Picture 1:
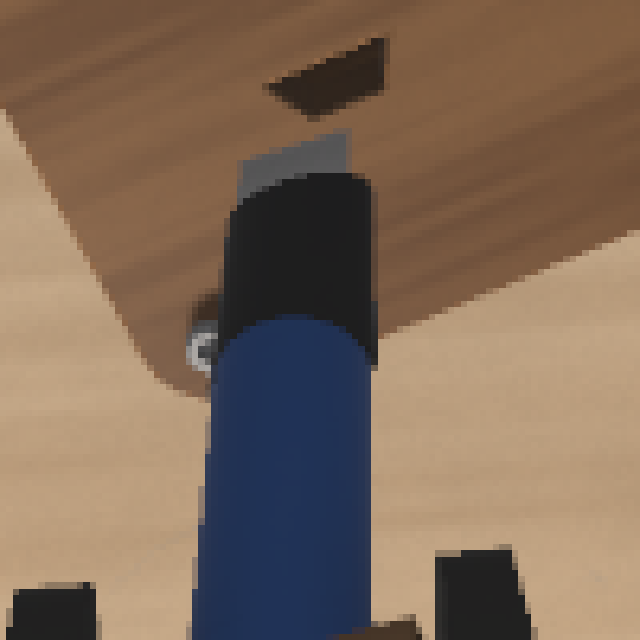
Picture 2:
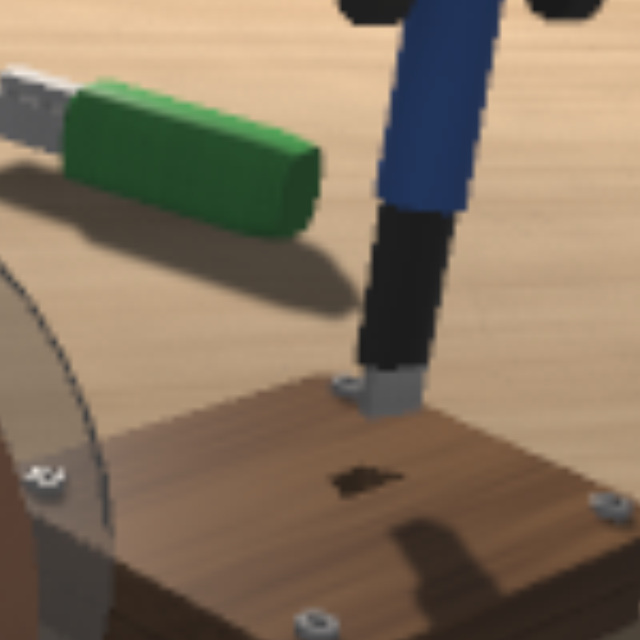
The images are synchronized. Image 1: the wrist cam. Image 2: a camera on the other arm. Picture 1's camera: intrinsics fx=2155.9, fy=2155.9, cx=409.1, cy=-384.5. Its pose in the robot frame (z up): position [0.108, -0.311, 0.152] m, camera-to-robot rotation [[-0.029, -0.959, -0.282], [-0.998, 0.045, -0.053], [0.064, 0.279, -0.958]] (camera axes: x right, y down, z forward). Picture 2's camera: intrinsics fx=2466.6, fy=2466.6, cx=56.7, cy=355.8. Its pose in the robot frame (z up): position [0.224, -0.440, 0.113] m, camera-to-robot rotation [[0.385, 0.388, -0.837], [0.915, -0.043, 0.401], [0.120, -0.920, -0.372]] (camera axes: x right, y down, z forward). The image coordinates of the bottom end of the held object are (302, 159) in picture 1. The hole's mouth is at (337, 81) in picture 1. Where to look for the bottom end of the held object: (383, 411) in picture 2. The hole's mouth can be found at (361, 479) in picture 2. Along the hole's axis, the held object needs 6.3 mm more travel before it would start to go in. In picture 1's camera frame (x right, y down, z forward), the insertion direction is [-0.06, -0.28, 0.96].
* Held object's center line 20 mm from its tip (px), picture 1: (293, 355)
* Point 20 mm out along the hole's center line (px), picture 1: (348, 235)
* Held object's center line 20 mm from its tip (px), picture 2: (416, 221)
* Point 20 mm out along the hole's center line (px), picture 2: (394, 295)
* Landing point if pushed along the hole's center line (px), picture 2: (373, 467)
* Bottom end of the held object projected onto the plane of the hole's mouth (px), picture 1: (300, 114)
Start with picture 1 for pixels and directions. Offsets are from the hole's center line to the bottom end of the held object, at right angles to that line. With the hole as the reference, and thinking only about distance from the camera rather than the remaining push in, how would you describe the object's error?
Further from the camera than the target
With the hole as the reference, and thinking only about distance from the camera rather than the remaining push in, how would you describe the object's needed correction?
Closer to the camera
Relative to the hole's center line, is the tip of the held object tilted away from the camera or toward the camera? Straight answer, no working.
Toward
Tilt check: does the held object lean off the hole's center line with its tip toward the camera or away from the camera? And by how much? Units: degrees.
5° toward
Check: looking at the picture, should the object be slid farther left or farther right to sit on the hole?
Farther right
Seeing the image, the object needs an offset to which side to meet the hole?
The right
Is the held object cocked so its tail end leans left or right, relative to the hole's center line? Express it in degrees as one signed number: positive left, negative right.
3
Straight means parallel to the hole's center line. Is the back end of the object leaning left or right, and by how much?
Left, 3°
